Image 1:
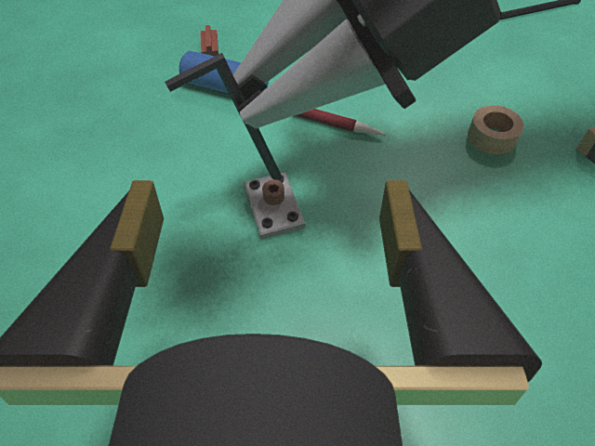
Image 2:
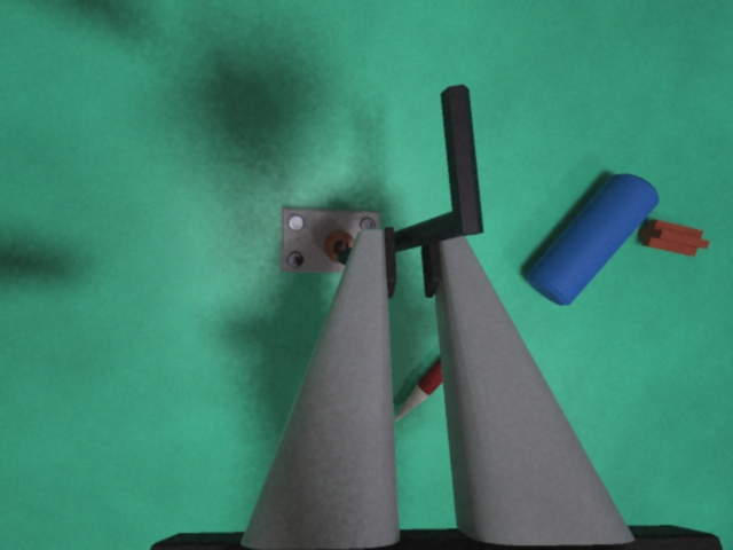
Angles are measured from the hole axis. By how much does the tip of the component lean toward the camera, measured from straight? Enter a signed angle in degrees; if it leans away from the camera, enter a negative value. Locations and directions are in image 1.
9°
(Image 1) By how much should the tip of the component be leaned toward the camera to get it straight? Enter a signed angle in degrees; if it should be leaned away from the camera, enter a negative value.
-9°
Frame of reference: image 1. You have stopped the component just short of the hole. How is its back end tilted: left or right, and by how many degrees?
Left, 17°
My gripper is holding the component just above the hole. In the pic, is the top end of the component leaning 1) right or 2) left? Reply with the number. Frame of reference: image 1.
2
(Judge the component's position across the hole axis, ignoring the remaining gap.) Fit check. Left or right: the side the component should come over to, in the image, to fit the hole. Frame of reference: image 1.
Left
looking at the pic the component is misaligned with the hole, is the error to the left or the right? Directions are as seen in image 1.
to the right
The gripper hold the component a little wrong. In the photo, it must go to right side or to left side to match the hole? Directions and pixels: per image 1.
Left side
